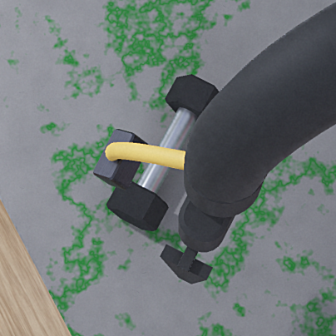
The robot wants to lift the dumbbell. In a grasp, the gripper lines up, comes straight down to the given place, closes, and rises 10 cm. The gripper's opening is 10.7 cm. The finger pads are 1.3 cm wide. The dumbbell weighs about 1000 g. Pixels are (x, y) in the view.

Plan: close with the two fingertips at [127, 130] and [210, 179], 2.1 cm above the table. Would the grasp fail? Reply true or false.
false
